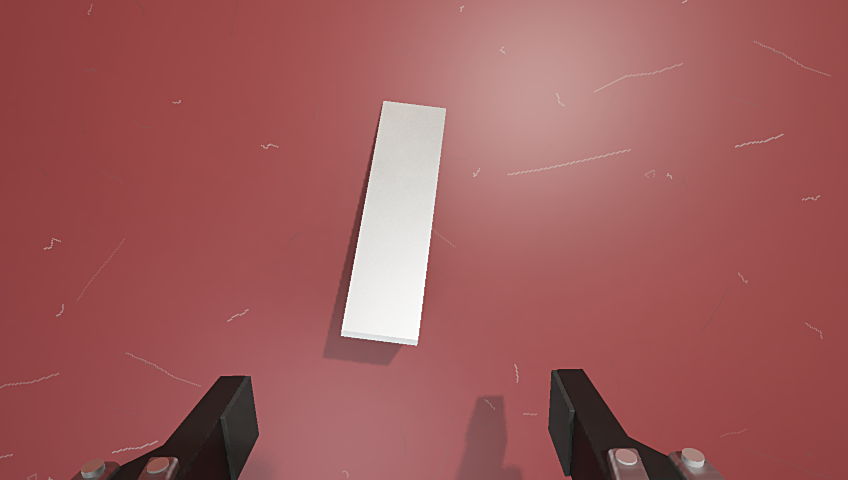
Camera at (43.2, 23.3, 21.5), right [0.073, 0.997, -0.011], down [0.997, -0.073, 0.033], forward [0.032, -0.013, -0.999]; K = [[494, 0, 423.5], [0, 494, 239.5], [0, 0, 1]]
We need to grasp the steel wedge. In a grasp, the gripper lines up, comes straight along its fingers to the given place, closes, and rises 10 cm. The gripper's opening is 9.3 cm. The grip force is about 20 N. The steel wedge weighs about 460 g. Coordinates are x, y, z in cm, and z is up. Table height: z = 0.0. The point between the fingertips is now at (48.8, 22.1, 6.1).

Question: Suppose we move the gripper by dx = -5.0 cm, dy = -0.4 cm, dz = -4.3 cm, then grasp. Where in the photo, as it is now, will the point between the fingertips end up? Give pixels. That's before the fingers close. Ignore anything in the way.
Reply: (389, 241)

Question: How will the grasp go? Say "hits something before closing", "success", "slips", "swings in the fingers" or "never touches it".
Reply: success

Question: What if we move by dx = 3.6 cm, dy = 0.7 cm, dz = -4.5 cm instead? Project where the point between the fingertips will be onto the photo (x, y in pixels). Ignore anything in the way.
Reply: (431, 448)

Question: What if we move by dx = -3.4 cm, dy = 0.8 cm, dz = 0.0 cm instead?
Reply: (419, 294)
